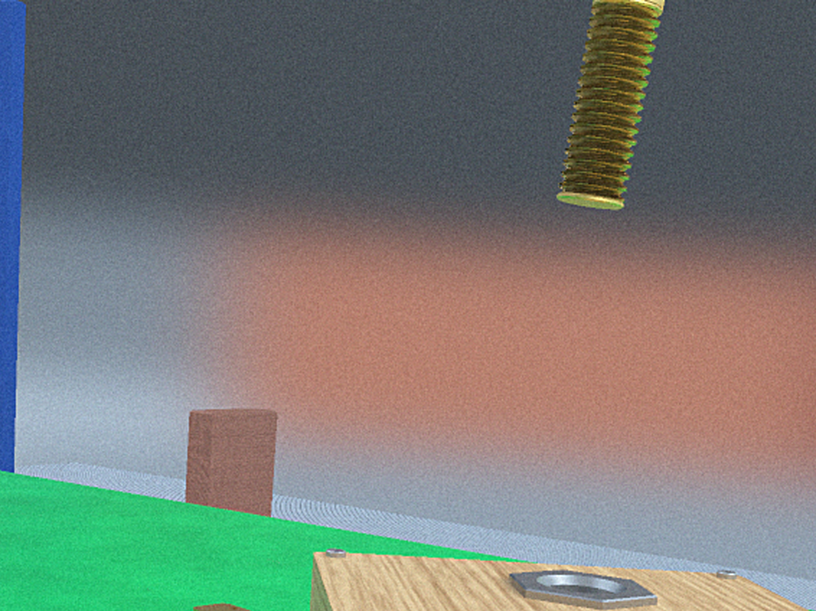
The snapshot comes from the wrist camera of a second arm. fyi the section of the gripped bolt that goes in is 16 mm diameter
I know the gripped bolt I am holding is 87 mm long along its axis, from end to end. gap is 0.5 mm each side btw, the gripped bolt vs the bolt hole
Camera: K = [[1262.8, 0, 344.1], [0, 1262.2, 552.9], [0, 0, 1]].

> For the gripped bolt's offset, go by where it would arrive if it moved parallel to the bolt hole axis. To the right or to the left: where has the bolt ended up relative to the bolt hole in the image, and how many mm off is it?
To the left, 7 mm

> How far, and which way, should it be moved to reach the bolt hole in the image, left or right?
7 mm right

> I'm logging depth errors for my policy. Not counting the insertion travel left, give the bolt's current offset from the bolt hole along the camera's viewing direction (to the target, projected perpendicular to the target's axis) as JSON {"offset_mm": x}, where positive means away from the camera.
{"offset_mm": 9}

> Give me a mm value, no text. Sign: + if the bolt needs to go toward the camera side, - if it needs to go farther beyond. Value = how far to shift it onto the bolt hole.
9

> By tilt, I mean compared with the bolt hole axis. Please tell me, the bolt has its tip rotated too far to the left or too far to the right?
Too far to the left.

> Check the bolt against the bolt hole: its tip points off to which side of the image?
Left

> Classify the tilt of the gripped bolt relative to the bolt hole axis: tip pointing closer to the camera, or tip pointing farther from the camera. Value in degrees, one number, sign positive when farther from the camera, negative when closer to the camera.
0

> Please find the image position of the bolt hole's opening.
(581, 583)

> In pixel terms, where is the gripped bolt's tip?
(589, 203)

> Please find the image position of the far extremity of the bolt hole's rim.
(581, 577)

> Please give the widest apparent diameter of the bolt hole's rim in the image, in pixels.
73

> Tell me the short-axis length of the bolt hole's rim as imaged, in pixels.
13

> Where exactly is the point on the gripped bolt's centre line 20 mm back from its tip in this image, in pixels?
(606, 113)

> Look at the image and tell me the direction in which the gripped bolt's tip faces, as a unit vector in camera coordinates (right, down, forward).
[-0.16, 0.97, 0.20]

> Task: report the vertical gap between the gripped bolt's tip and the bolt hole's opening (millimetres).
87

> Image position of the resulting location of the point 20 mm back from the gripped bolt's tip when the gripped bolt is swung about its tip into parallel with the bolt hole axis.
(598, 112)

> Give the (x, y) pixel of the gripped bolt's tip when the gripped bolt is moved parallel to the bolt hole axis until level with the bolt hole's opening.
(551, 573)

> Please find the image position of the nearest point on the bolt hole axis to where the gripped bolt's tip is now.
(622, 201)

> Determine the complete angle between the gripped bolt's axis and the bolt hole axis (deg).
5
